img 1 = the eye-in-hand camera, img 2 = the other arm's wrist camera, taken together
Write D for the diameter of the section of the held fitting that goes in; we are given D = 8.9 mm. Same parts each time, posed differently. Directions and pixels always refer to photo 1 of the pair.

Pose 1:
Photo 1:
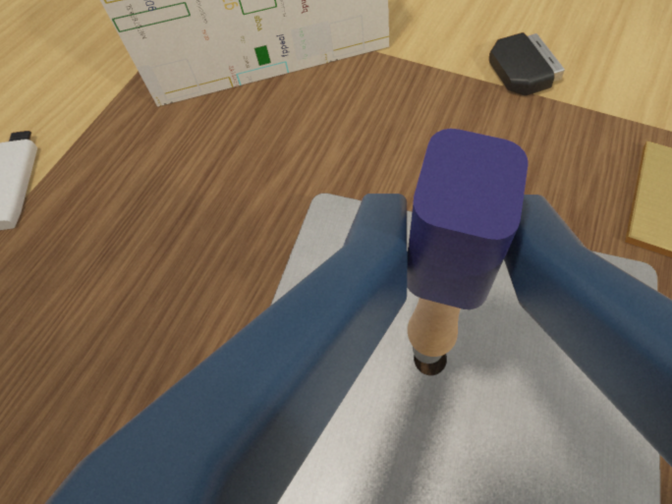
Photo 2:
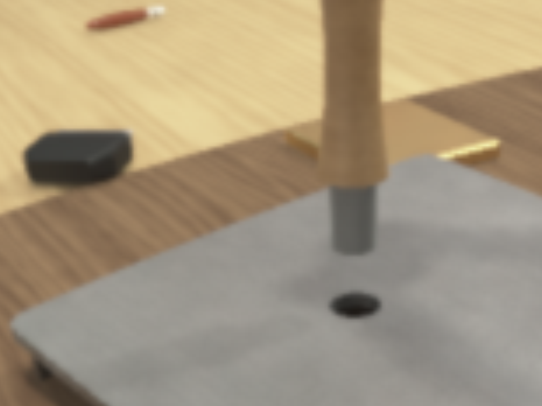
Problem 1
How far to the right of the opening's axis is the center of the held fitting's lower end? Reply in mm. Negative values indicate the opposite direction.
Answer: -1.1
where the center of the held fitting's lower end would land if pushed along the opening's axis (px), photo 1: (426, 361)

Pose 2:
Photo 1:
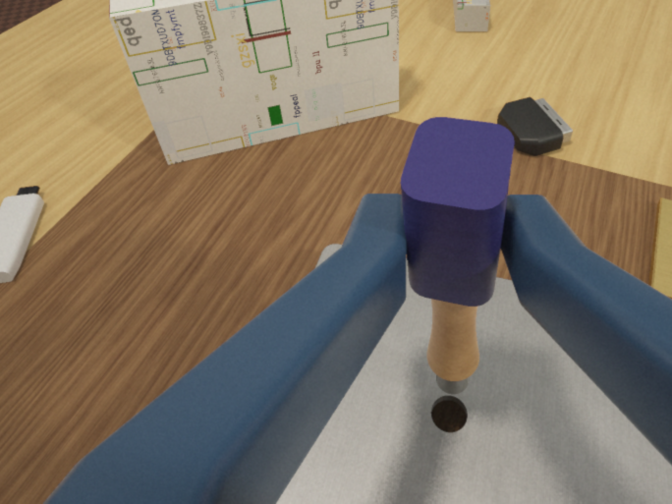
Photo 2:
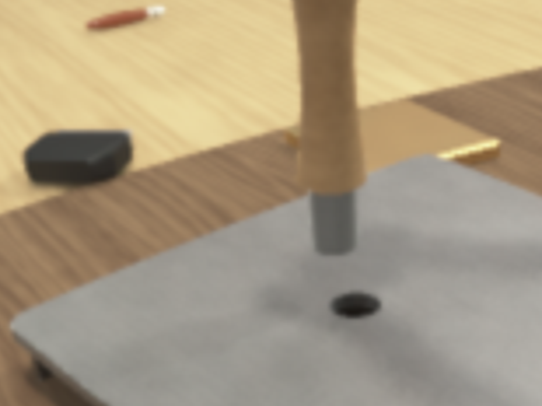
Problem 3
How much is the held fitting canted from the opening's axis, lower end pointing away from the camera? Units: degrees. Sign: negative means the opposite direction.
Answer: 3
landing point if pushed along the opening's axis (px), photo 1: (449, 396)

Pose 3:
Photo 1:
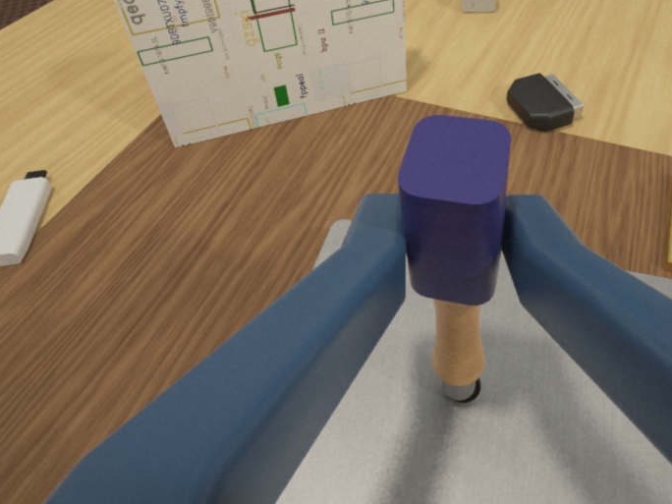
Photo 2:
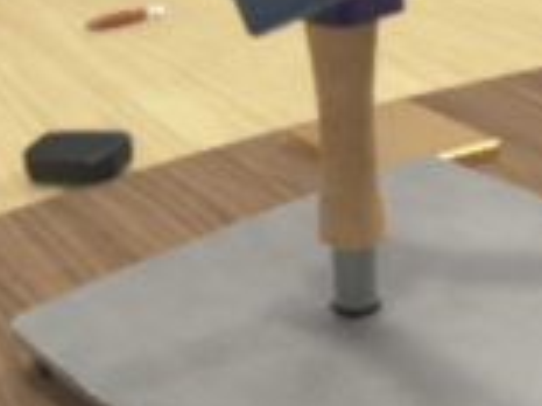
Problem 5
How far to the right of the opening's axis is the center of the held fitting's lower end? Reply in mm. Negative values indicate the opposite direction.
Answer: -1.0
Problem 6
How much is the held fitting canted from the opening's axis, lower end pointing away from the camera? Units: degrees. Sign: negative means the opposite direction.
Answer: 1
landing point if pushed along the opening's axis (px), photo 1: (458, 388)

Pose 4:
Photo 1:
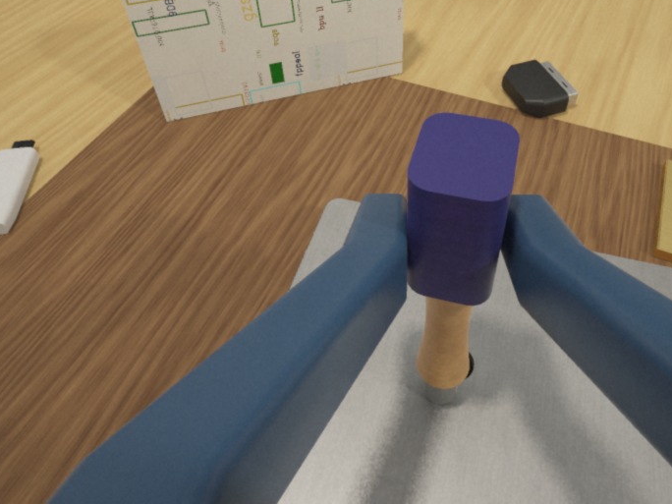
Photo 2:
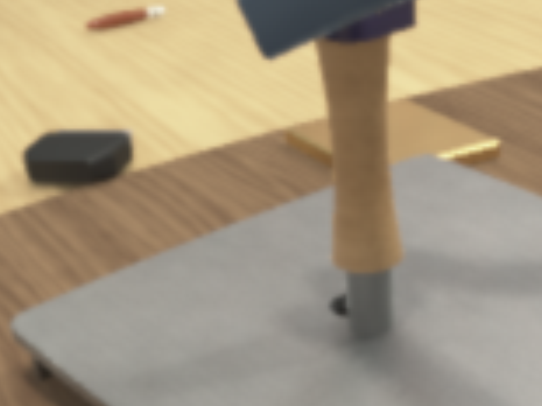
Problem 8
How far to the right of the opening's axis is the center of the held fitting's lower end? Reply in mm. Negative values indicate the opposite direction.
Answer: -2.9
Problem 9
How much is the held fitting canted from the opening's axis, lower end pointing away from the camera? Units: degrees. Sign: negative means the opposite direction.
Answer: -1
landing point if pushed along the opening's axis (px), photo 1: (439, 388)
